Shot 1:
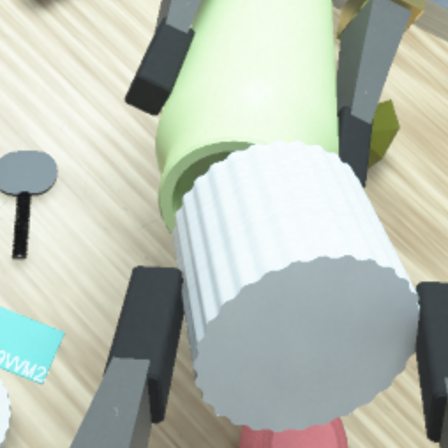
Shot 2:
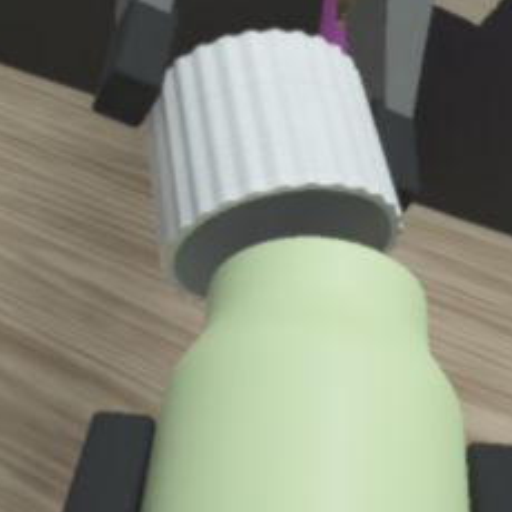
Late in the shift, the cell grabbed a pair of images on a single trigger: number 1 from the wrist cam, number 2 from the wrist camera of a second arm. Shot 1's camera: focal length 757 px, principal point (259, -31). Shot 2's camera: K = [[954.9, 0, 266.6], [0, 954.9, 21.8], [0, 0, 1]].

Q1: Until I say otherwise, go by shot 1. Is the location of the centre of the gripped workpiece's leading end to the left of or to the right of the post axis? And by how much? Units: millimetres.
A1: 7.2 mm right
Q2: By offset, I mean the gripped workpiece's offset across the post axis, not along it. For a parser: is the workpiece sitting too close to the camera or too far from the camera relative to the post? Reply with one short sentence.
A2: It is too close to the camera.
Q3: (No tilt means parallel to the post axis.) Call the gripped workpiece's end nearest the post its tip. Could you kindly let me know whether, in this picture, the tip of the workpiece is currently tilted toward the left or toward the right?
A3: The tip is tilted toward the left.
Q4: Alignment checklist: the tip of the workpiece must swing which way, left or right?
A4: right
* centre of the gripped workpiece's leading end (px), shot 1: (270, 222)
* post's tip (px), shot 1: (238, 207)
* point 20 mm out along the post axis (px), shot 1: (228, 275)
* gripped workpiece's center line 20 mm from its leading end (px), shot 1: (294, 295)
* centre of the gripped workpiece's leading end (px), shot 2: (283, 251)
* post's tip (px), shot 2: (316, 300)
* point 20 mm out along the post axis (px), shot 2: (321, 204)
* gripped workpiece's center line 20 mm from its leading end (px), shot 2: (263, 153)
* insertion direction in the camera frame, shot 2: [-0.09, 0.66, -0.75]
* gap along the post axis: 5.9 mm
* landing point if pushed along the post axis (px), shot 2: (281, 281)
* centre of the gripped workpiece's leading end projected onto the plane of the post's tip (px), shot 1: (271, 203)
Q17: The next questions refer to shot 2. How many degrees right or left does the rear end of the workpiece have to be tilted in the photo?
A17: 15° right.
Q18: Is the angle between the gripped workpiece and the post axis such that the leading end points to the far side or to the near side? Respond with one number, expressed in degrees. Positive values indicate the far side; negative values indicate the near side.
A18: 7
